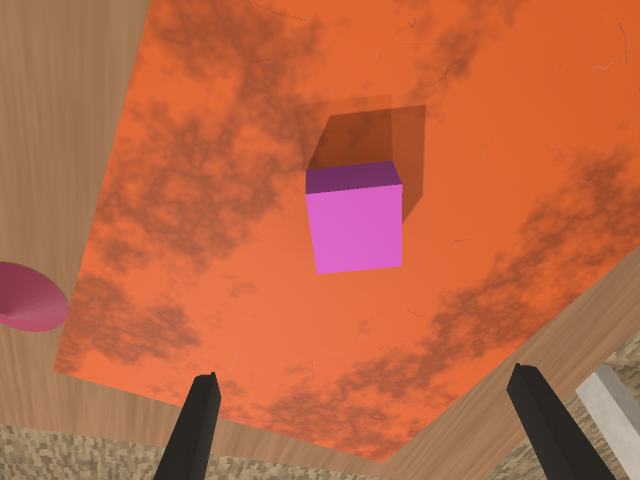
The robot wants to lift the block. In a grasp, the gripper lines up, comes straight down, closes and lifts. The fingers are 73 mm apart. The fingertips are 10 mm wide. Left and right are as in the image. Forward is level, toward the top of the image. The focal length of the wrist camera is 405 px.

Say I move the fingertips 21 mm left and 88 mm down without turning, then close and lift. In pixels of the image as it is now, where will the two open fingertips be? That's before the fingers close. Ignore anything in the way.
(209, 211) and (379, 206)

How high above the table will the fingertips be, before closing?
9 mm

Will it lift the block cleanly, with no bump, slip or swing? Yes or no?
No

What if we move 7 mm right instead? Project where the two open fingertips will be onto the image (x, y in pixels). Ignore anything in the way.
(247, 384) and (538, 375)

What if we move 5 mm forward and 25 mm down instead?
(232, 301) and (480, 294)

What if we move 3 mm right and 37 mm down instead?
(249, 286) and (472, 280)

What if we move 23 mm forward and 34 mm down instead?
(229, 233) and (484, 225)

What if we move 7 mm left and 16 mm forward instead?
(178, 339) and (500, 330)

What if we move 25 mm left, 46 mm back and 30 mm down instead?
(184, 395) and (379, 389)
